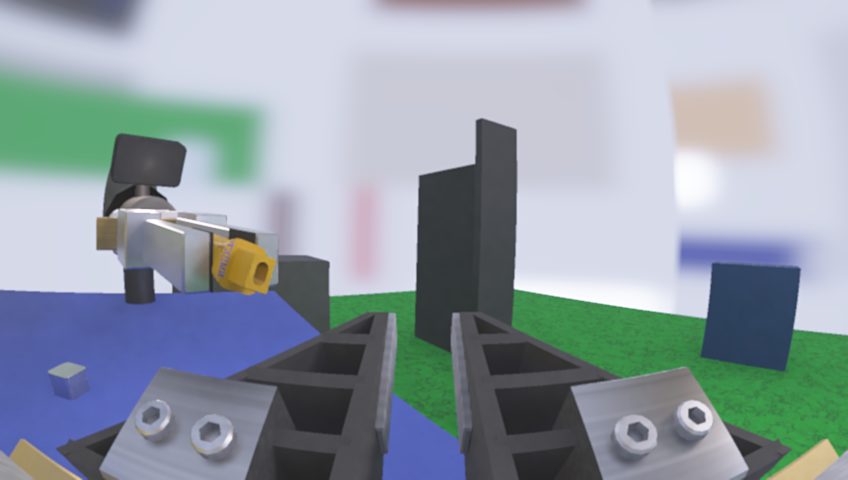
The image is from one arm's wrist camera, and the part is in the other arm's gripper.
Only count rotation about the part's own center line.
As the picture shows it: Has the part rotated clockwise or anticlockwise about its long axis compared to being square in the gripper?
clockwise

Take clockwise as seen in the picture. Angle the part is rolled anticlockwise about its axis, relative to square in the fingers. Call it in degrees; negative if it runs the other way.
-19

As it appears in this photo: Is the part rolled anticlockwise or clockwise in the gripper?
clockwise

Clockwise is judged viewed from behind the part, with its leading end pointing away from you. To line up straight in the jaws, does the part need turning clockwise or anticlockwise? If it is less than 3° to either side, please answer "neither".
clockwise
